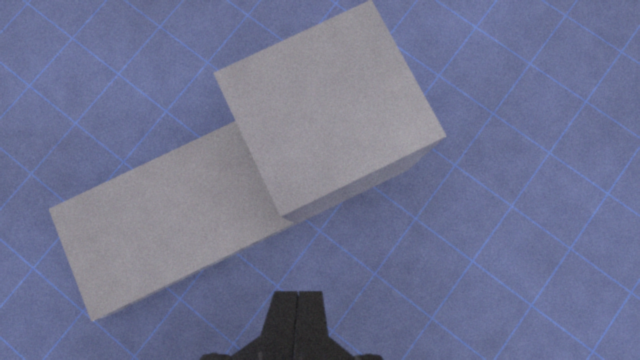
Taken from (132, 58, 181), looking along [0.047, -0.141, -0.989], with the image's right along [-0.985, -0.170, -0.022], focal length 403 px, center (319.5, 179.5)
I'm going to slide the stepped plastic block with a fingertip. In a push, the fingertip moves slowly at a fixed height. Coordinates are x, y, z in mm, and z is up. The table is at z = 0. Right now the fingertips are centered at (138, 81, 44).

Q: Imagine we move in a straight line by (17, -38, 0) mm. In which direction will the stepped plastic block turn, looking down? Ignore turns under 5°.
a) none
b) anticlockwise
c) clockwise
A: a

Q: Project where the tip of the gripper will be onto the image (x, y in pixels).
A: (269, 182)

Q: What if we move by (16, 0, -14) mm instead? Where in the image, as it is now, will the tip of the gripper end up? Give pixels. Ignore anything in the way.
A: (258, 290)

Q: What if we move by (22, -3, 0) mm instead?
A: (234, 284)

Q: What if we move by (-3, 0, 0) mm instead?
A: (306, 306)
